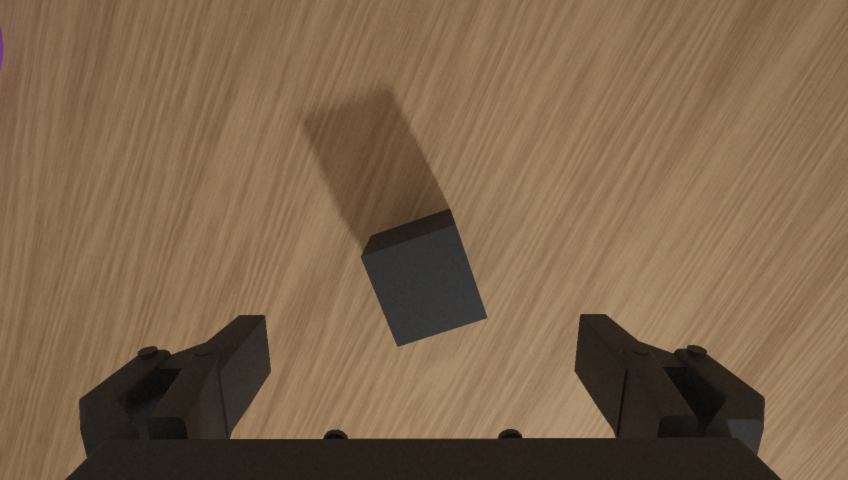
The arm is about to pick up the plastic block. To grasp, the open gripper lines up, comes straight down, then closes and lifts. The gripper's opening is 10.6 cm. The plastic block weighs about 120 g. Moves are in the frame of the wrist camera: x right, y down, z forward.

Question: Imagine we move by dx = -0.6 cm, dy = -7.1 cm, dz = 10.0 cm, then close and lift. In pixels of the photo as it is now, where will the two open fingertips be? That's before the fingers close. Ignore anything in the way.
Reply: (321, 179) and (502, 179)

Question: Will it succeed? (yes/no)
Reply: no

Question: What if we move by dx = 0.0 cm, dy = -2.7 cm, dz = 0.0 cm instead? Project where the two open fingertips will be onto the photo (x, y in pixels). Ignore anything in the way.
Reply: (268, 266) and (576, 266)

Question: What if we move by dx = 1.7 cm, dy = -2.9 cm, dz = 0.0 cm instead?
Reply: (317, 258) and (626, 258)

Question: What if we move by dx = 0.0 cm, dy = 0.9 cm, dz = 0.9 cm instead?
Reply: (277, 363) and (567, 362)

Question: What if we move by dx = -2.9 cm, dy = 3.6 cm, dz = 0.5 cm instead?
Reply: (191, 444) and (490, 443)

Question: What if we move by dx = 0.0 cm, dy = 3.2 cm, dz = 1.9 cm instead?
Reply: (287, 414) and (558, 414)

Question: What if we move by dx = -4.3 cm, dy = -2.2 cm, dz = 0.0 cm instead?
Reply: (143, 278) and (451, 278)

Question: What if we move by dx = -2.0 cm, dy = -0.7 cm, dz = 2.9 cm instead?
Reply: (246, 310) and (502, 309)
